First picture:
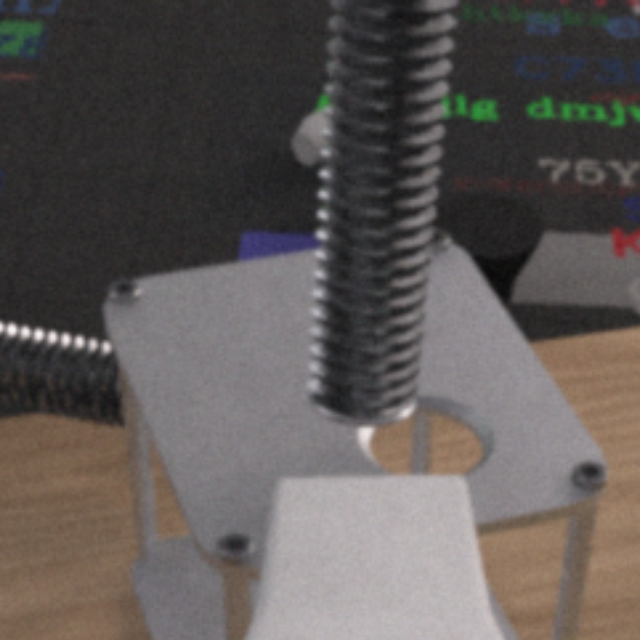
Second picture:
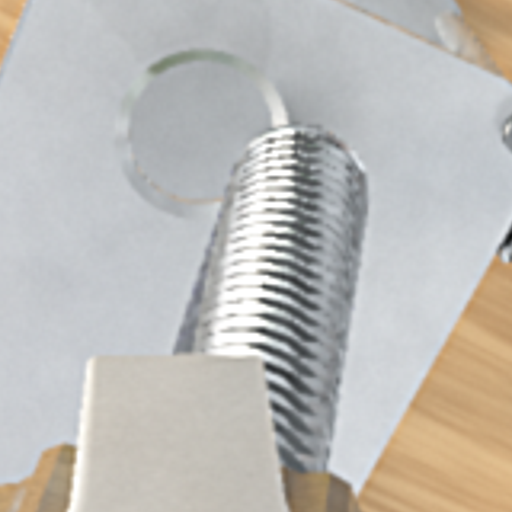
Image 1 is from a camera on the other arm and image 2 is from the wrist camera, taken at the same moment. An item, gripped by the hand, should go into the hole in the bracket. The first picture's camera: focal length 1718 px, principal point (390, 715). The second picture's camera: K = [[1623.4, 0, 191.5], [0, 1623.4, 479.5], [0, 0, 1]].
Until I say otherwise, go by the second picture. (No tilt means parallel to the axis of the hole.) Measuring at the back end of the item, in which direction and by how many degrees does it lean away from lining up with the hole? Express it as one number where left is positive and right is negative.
+10.6°

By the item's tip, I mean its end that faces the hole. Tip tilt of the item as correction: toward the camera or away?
As correction, the tip should be tilted 4.3° away from the camera.

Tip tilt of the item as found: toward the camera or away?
As found, the tip is tilted 4.3° toward the camera.

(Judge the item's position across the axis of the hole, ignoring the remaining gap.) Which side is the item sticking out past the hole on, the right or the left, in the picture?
right

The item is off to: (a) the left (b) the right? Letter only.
b

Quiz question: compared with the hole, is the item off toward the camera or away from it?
Away from it

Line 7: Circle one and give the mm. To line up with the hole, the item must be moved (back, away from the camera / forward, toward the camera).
Forward, toward the camera, 6.0 mm
